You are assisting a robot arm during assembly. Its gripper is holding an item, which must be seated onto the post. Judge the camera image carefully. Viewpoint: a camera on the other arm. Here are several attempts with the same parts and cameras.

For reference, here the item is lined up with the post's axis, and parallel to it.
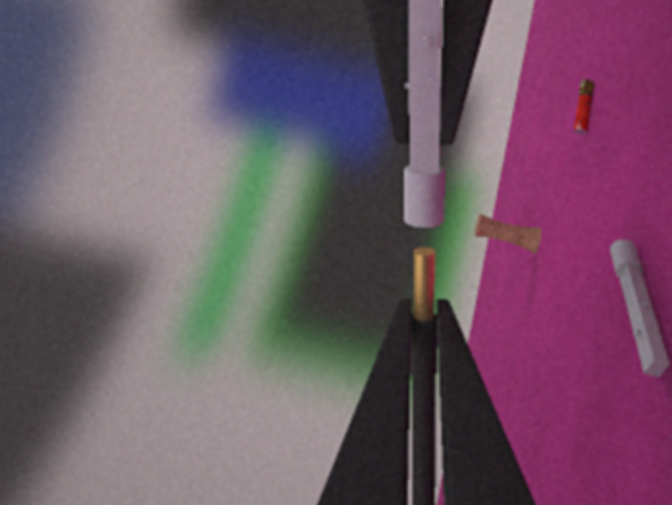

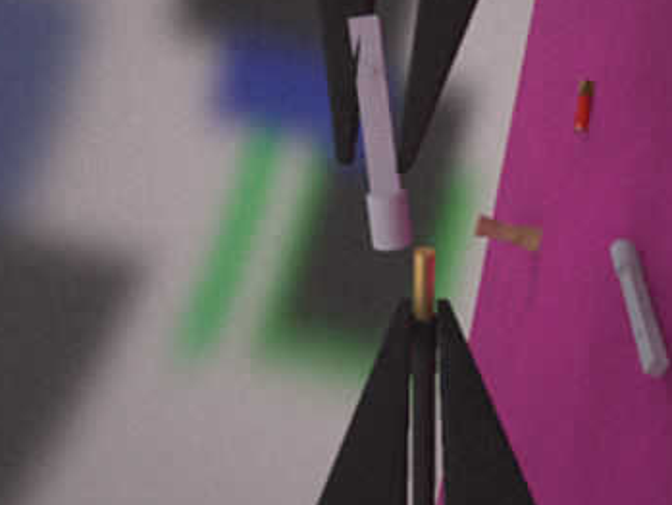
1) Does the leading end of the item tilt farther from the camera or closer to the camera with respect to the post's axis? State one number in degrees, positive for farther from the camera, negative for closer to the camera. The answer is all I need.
-7
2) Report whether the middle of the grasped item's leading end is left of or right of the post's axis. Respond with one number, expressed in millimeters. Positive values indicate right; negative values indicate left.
-9.8
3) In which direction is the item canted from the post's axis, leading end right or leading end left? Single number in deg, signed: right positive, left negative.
7
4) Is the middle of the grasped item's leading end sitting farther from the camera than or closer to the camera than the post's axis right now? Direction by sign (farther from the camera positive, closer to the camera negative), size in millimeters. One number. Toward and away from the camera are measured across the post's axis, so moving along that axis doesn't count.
0.9
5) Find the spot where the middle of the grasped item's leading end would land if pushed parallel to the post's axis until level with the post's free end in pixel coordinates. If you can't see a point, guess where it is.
(392, 250)

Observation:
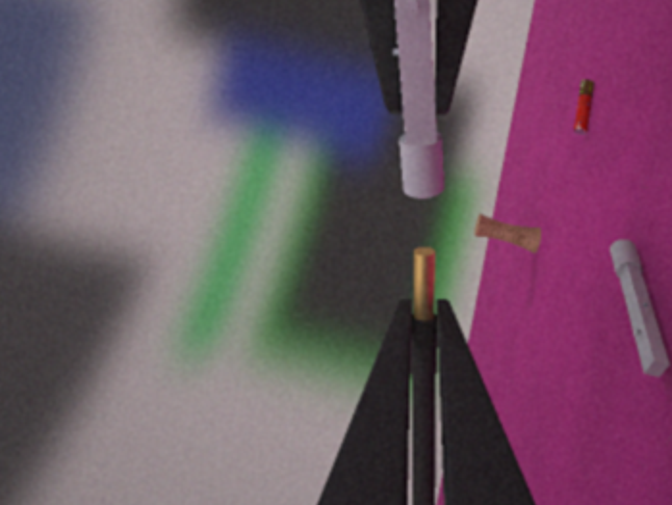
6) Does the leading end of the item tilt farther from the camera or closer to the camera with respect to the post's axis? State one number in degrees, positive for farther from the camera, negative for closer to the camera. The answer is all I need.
11
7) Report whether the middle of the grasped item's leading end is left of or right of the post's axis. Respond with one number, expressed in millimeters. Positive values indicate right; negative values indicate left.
-0.2
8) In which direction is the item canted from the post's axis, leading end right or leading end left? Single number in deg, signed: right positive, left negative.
3
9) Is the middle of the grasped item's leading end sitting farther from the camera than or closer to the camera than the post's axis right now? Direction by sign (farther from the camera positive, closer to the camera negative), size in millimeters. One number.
-2.1
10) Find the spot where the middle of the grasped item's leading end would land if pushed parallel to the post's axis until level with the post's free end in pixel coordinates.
(423, 254)

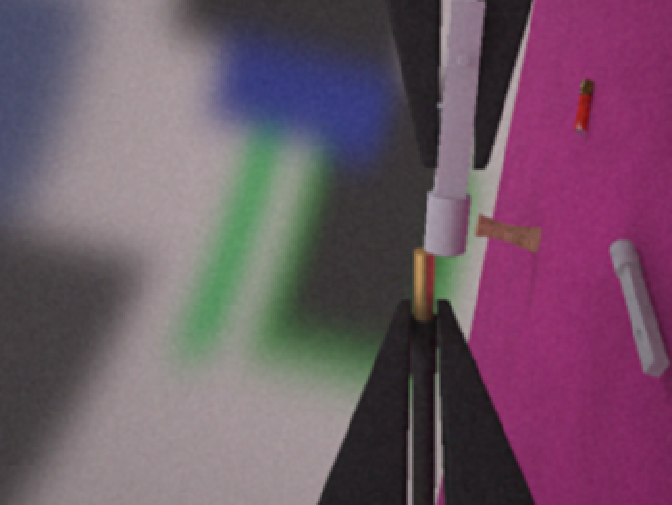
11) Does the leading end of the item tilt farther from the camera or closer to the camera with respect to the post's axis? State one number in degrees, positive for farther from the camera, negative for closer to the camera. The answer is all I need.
-5
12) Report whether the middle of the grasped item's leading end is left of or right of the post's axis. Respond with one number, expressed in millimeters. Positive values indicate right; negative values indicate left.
6.1
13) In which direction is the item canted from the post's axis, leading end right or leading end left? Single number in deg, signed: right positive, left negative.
-5
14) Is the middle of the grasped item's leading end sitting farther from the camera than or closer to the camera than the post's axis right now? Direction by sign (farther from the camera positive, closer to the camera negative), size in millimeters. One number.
-10.7
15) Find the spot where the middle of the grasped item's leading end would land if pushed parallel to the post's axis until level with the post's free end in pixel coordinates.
(444, 266)

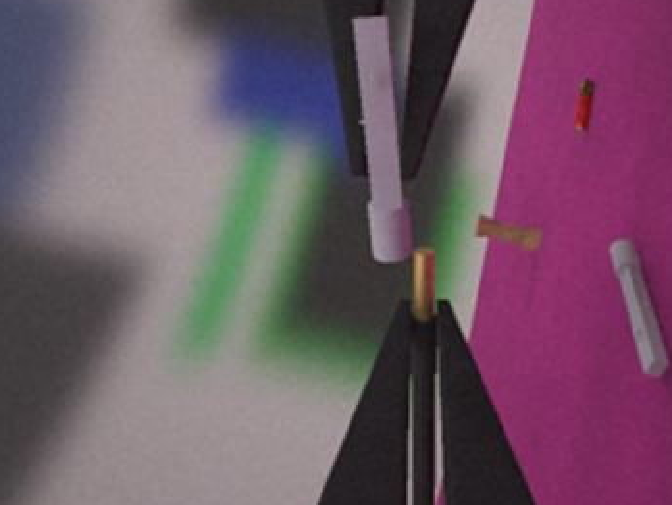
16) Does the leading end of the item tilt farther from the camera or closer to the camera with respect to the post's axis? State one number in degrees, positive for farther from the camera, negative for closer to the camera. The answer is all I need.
3
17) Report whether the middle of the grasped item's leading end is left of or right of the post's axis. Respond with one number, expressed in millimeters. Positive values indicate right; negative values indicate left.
-9.7
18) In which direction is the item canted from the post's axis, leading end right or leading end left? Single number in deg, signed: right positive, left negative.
4
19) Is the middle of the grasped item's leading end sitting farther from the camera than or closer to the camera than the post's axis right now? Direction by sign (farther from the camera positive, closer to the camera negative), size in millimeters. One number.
-2.8
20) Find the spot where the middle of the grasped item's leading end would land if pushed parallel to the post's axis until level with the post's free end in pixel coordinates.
(392, 255)

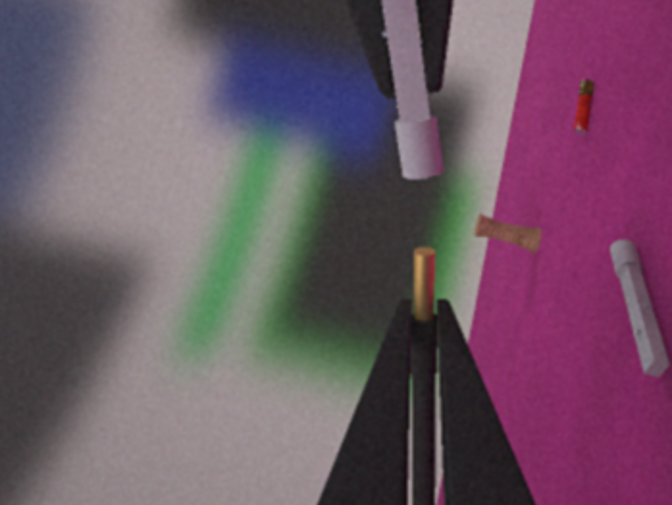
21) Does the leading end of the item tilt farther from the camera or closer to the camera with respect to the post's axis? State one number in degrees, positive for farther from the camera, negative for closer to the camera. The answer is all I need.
-1
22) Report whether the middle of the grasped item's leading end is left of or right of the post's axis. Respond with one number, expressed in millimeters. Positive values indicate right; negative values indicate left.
-0.3
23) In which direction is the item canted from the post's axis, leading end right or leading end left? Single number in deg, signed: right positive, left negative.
8
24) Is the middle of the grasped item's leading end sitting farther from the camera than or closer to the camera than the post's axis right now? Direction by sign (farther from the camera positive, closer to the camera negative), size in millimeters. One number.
-2.2
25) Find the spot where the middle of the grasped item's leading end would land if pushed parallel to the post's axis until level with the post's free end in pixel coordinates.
(423, 254)

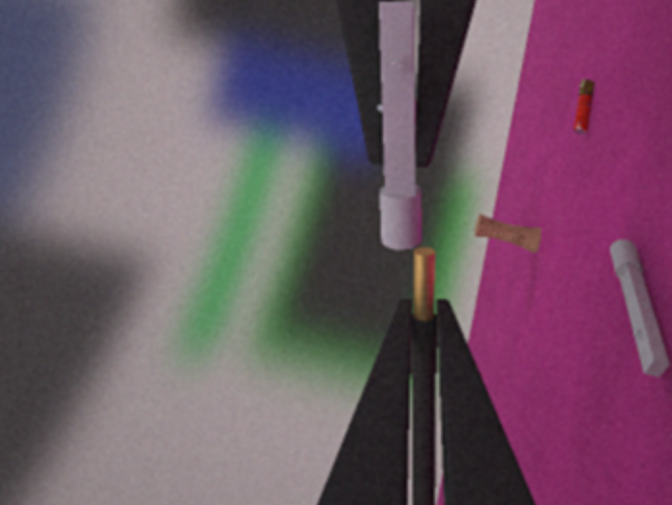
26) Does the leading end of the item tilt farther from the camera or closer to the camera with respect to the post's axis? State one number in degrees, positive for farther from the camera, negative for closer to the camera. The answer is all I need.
5
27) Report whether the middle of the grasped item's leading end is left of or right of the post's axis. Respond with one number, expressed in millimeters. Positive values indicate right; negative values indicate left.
-7.0
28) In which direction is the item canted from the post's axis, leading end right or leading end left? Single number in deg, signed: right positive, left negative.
0
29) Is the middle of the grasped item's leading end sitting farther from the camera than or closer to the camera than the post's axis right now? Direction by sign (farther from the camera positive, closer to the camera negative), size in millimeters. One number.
-2.5
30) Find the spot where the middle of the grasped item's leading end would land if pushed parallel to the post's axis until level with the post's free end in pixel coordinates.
(401, 254)
